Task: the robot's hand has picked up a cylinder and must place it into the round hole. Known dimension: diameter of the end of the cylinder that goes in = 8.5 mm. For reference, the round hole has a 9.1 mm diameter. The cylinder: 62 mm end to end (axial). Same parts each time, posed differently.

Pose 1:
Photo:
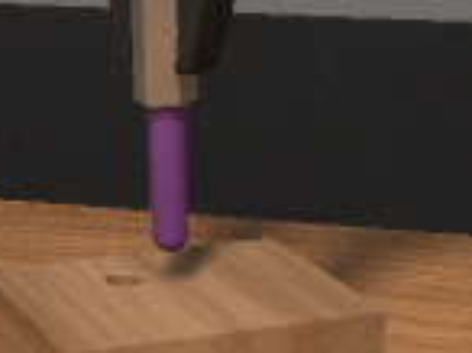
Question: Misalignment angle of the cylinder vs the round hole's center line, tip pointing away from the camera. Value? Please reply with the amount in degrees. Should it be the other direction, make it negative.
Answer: 2
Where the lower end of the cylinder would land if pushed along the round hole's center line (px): (169, 284)
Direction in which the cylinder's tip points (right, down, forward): [0.07, 0.90, 0.44]
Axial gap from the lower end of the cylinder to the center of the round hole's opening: 8.4 mm

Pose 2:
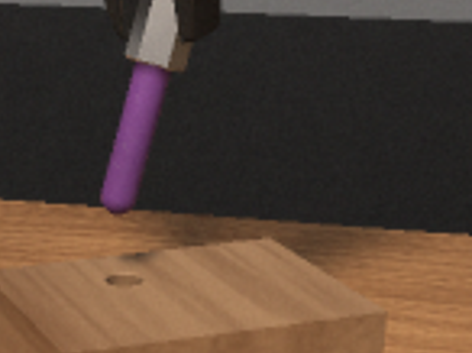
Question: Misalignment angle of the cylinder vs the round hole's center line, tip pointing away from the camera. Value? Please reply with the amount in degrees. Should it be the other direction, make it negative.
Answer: -9
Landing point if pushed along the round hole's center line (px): (113, 275)
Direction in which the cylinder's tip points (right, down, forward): [-0.24, 0.93, 0.28]
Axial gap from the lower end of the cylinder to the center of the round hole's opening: 15.4 mm

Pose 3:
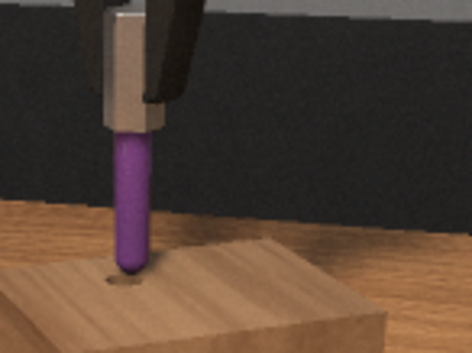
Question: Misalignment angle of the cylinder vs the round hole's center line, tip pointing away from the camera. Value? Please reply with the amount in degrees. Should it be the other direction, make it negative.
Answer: 0
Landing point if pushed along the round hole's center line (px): (131, 273)
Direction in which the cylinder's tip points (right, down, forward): [0.02, 0.91, 0.42]
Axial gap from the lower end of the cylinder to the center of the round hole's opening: 0.2 mm

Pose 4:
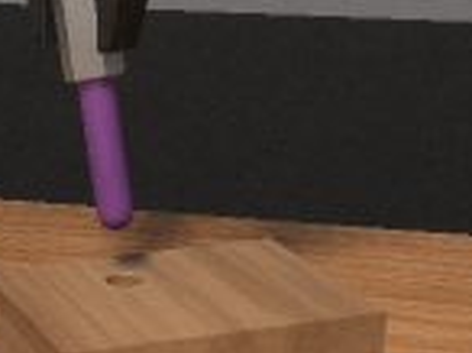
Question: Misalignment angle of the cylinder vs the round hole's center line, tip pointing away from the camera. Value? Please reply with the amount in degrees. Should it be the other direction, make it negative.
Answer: -10
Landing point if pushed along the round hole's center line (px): (117, 277)
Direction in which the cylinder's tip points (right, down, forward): [0.16, 0.95, 0.25]
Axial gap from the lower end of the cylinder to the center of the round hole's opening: 11.9 mm
